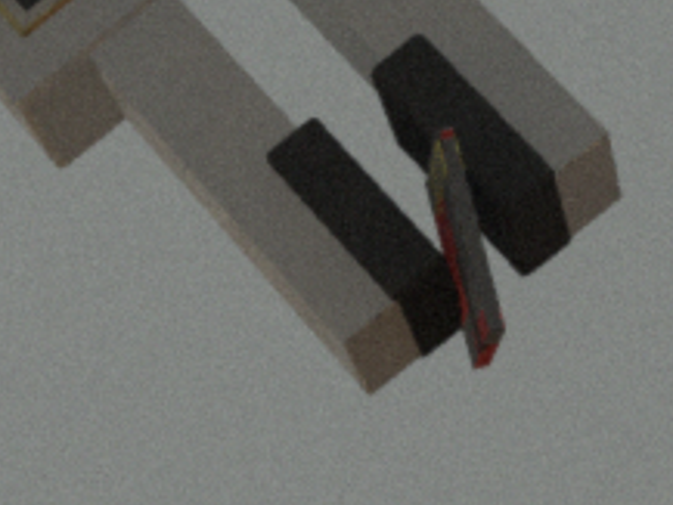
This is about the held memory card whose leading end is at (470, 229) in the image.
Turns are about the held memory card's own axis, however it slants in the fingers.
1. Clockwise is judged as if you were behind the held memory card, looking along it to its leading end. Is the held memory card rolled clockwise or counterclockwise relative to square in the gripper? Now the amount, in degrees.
counterclockwise, 25.1°
